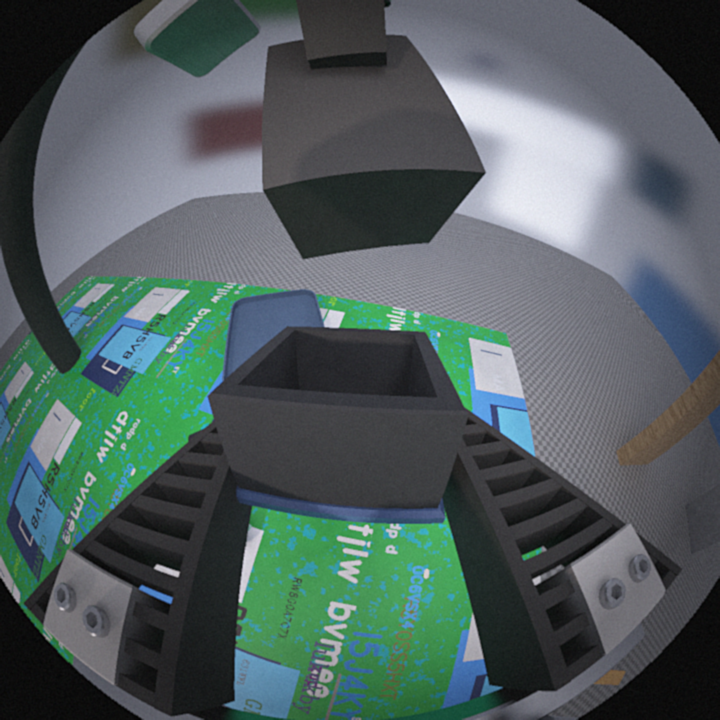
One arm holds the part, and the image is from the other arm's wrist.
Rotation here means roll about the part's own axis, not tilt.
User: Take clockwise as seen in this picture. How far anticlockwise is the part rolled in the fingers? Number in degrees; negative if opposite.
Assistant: -10
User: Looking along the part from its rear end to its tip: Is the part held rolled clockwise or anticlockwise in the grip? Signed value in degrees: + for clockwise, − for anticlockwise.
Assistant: -10
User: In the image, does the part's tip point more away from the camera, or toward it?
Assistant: toward
